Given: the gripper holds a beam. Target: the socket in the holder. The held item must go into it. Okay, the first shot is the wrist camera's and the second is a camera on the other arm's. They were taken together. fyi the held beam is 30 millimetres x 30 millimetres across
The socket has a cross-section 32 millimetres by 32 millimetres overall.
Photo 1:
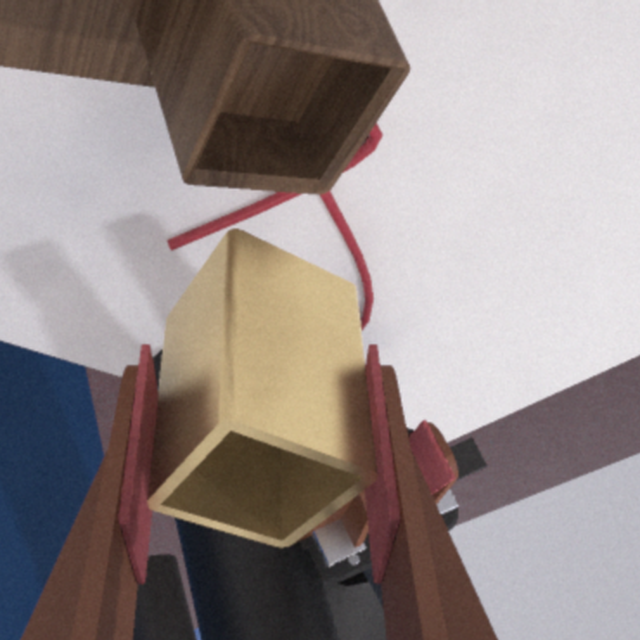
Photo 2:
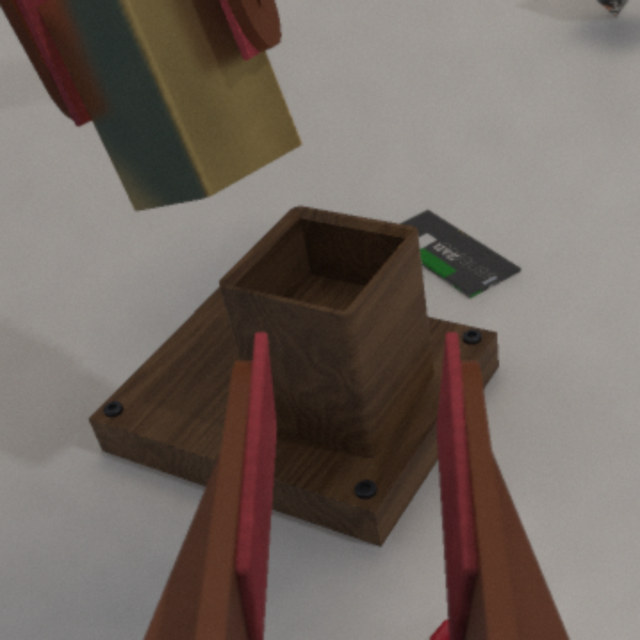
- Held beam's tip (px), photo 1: x=259, y=305
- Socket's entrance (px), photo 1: x=292, y=126
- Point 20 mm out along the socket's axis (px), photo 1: x=321, y=201
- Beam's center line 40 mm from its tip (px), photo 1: x=259, y=465
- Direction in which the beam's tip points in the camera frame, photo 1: [0.00, -0.79, 0.62]
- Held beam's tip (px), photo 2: x=217, y=177
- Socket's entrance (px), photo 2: x=319, y=256
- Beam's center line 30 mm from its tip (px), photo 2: x=159, y=43
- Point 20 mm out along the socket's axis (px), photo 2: x=305, y=185
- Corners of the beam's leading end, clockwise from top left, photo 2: x=131, y=212, x=226, y=160, x=306, y=142, x=207, y=198
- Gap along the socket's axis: 31.6 mm
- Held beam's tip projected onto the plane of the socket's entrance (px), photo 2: x=247, y=293
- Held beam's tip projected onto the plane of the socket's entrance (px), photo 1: x=221, y=187
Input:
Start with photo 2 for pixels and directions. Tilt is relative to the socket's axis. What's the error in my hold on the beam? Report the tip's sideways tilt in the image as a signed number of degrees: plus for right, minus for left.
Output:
10.1°
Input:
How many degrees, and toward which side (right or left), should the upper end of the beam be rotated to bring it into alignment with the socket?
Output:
10.1° to the right
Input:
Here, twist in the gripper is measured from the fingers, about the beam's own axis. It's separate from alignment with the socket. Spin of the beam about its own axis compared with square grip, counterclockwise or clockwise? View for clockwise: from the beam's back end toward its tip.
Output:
Clockwise
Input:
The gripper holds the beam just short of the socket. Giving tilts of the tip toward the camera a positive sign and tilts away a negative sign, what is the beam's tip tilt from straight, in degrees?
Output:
+19.4°
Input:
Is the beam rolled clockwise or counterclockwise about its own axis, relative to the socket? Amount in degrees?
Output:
Clockwise, 9.4°
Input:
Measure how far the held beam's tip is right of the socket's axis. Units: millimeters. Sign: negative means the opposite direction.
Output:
-19.2
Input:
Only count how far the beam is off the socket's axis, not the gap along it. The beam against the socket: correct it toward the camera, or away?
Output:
away
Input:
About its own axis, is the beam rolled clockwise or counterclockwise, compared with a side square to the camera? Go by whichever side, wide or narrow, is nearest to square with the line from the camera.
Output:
Counterclockwise
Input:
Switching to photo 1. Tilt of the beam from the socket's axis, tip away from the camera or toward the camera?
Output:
Away
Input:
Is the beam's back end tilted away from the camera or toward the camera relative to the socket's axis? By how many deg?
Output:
Toward, 18.9°
